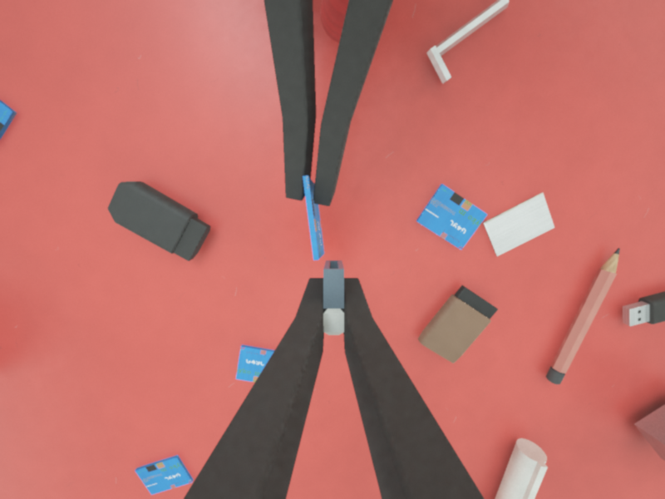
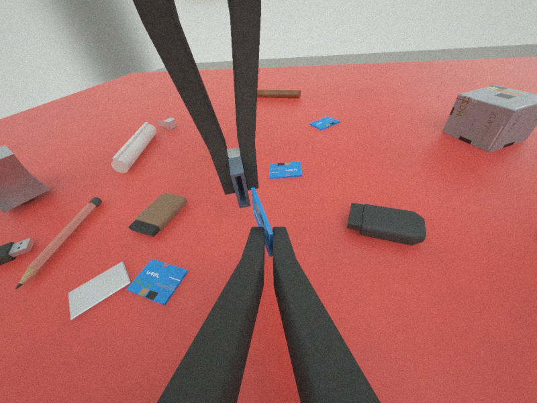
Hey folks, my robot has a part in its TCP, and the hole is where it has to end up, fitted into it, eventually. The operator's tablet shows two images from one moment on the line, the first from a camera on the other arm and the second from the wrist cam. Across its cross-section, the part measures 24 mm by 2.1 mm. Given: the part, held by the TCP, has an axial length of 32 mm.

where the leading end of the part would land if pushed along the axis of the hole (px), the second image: [253, 198]
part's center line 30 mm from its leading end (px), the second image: [269, 243]
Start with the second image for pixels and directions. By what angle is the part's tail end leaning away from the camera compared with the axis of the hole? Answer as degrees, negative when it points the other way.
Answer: 0
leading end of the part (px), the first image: [319, 257]
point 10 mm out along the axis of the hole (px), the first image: [333, 238]
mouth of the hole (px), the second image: [241, 192]
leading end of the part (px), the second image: [253, 201]
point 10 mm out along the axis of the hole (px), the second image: [243, 205]
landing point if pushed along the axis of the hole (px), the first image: [319, 261]
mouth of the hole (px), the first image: [333, 264]
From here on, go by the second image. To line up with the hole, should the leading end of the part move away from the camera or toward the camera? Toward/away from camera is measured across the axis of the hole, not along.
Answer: toward
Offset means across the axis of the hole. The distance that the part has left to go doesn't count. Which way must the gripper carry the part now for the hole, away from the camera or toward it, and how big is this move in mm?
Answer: Toward the camera, 7.8 mm.
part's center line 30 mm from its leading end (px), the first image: [310, 186]
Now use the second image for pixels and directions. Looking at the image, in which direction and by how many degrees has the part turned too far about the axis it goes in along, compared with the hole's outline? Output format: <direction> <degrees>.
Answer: clockwise 3
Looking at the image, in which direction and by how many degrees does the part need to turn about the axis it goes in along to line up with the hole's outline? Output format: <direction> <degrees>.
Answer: counterclockwise 3
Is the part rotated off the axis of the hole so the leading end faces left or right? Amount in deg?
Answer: left, 7°
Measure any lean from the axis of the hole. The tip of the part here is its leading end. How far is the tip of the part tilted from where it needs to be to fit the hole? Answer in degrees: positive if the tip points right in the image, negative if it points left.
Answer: -7°
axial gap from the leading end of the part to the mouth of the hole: 2.0 mm
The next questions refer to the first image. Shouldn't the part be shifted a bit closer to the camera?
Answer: Yes
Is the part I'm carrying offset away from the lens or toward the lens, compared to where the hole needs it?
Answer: It's offset away from the lens.
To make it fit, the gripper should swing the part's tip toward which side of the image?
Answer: Left
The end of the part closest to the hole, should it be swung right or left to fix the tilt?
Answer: It should be swung left.
